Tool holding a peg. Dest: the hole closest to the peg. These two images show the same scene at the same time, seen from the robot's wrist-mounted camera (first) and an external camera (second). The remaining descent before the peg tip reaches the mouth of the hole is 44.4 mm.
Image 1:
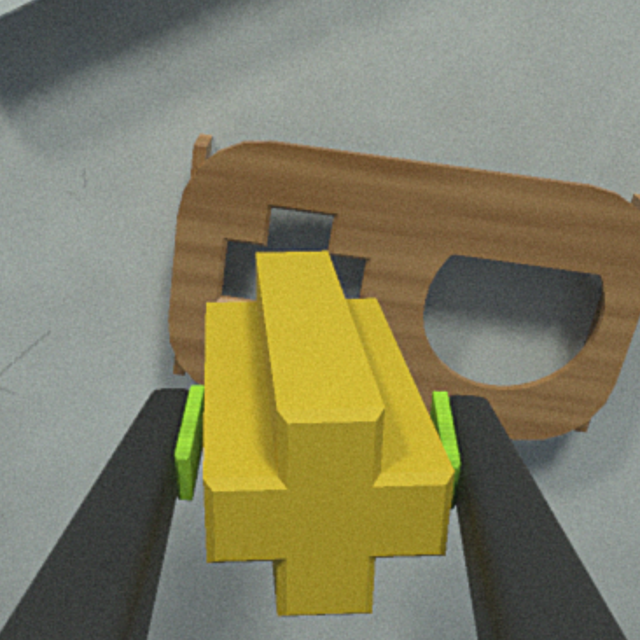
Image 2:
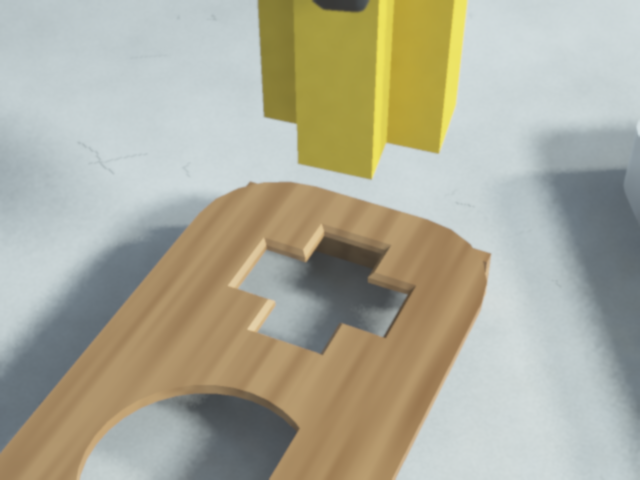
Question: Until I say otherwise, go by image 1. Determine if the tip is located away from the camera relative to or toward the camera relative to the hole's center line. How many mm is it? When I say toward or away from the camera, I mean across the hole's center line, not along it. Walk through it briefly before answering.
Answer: Image 1: tip at (290, 330), hole at (292, 280)
Image 2: tip at (360, 116), hole at (322, 285)
Let g be the gap along the axis, d the offset away from image 1's camera, and s the offset to the right in image 1
s ≈ 0.6 mm
In image 1 it looks 9.2 mm out along the axis: 0.36 g + 0.93 d = 9.2
In image 2 it looks 29.6 mm out along the axis: 0.72 g + 0.26 d - 0.65 s = 29.6
Solving: g = 44.3 mm, d = -7.2 mm
So: toward, 7.2 mm
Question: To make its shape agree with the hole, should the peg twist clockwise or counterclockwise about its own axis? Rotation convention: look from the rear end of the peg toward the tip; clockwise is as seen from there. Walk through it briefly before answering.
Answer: Across its tip, its midline runs from (213, 332) to (367, 328)
Matched to the hole, that would run from (214, 323) to (366, 337)
So it's rolled about 8° counterclockwise
So: clockwise
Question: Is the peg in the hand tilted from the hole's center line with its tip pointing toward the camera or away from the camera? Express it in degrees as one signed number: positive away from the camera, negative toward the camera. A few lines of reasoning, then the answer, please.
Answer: Tip at (290, 330)
50 mm back along its center line: (317, 467)
If it were straight, that would be at (277, 476)
The difference has a component of 11.3 px toward the camera
At about 6.04 px/mm, that's 11.3 / 6.04 = 1.9 mm
Its rear end leans asin(1.9 / 50) = 2° that way, so its tip points away from the camera
So: 2
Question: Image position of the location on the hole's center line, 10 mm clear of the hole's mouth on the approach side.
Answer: (290, 296)
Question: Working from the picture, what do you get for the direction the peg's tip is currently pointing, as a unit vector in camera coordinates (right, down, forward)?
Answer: [-0.03, -0.45, 0.89]
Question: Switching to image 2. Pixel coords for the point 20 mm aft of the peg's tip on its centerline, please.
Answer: (362, 24)
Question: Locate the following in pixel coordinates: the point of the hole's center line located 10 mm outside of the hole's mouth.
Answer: (322, 249)
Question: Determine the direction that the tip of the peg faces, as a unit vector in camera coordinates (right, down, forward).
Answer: [0.01, 0.66, 0.75]
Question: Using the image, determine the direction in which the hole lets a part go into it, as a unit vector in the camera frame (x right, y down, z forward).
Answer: [0.00, 0.75, 0.67]
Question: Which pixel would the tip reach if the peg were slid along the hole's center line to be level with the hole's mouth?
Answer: (354, 296)
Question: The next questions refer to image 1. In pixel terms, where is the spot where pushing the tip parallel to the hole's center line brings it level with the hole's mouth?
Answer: (297, 251)
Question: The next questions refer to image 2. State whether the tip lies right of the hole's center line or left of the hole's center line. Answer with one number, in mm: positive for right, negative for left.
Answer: 6.6
